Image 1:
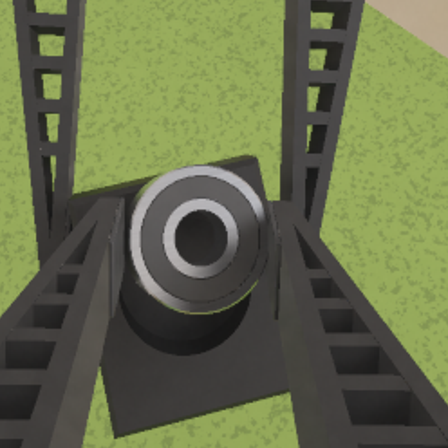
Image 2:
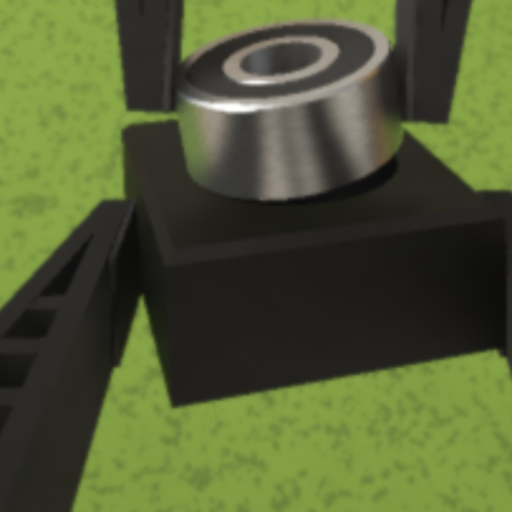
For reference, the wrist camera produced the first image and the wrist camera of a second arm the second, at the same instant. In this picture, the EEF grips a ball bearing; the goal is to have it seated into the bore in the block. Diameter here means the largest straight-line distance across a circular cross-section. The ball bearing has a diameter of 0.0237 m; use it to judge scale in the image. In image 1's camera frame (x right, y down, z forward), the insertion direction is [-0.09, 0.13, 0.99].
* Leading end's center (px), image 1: (189, 236)
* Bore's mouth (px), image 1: (185, 285)
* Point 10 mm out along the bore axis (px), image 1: (189, 297)
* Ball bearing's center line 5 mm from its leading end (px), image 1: (195, 237)
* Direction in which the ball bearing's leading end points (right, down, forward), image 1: [-0.22, 0.23, 0.95]
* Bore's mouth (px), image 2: (295, 164)
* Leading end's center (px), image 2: (294, 143)
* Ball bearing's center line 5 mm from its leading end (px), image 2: (288, 101)
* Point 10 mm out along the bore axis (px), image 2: (293, 82)
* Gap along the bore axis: 6.0 mm
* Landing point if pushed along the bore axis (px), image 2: (296, 195)
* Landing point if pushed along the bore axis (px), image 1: (187, 231)

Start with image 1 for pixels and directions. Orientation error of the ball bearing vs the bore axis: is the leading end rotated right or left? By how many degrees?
Left, 7°

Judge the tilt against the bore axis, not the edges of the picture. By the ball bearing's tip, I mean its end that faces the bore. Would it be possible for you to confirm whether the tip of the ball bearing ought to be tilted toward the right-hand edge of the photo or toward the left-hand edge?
It ought to be tilted toward the right-hand edge.

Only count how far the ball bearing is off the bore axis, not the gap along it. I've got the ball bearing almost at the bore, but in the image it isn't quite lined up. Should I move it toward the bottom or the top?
bottom

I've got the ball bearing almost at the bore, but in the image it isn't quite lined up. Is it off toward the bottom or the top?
top

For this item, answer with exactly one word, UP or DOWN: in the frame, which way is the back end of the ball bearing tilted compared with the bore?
UP

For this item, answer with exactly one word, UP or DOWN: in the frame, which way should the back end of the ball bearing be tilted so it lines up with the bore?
DOWN

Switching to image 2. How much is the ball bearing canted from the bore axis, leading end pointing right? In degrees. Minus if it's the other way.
7

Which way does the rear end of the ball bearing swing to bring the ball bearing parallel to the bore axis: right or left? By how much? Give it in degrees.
Right, 7°

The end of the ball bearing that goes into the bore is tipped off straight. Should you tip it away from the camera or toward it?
toward

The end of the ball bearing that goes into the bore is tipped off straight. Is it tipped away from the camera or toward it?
away
